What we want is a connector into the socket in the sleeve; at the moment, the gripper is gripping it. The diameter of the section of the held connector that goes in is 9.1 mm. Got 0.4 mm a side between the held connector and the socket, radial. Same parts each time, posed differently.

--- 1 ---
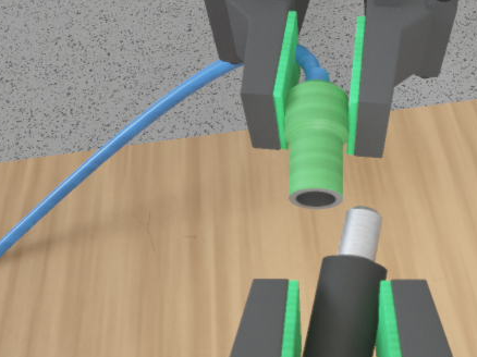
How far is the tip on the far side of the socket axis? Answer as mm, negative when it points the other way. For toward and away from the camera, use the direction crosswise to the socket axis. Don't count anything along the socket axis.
1.5
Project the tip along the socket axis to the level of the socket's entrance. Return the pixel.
(364, 201)
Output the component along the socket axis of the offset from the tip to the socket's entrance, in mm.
2.6

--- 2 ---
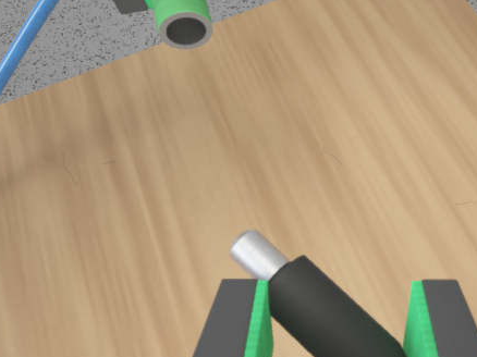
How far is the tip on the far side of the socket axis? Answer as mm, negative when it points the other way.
5.8
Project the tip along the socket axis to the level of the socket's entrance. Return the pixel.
(193, 46)
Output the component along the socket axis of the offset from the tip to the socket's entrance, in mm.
54.1

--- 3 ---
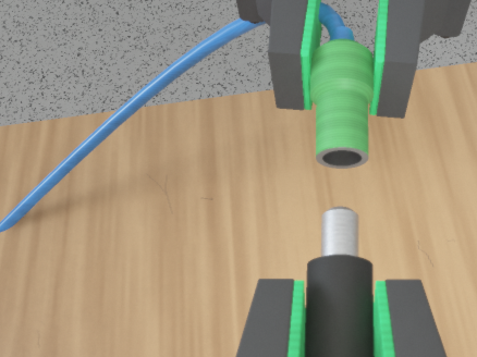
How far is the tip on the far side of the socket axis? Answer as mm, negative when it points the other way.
2.0
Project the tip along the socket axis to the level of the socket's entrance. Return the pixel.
(340, 161)
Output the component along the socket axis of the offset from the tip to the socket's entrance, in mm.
13.3

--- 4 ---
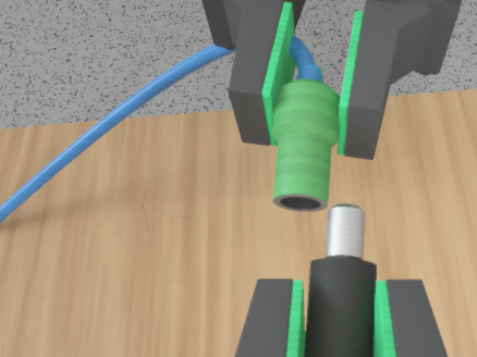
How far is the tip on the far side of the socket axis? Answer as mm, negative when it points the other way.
0.2
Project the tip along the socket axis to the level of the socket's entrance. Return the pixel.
(346, 206)
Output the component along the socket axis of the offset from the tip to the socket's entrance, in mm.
0.1

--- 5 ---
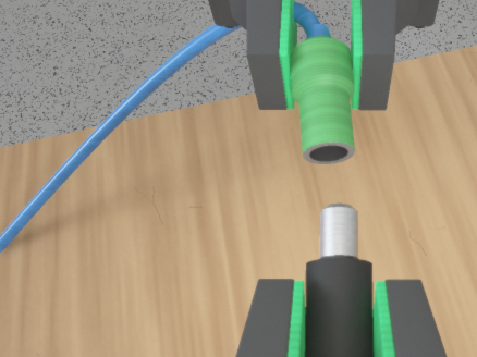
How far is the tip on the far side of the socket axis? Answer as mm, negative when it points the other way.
-2.2
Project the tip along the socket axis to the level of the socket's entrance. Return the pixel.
(333, 149)
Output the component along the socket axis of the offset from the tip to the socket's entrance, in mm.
14.9

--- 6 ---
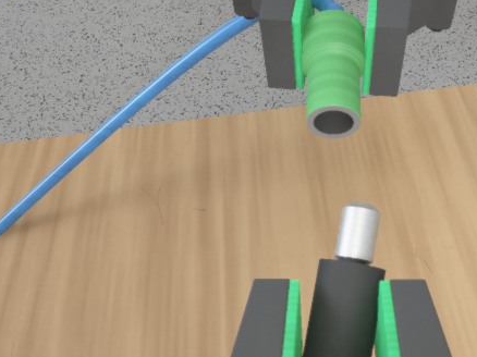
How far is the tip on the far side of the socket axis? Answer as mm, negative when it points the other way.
3.7
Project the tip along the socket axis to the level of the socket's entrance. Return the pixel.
(360, 131)
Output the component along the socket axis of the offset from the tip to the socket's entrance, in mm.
20.5

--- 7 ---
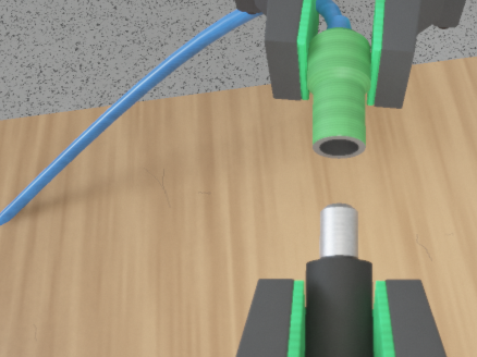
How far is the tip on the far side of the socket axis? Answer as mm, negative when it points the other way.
0.0
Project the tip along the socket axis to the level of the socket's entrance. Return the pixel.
(339, 147)
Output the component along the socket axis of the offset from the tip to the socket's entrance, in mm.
15.4

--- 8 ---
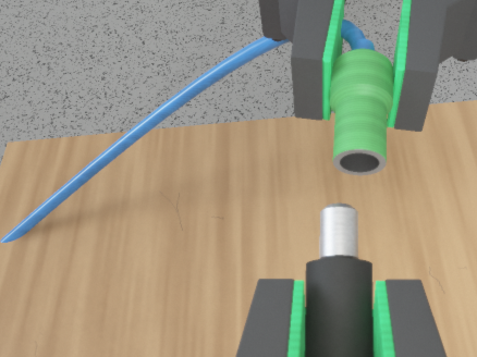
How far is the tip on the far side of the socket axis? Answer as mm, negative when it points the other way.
0.3
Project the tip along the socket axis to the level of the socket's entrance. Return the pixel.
(341, 162)
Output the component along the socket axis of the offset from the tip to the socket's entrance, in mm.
12.0
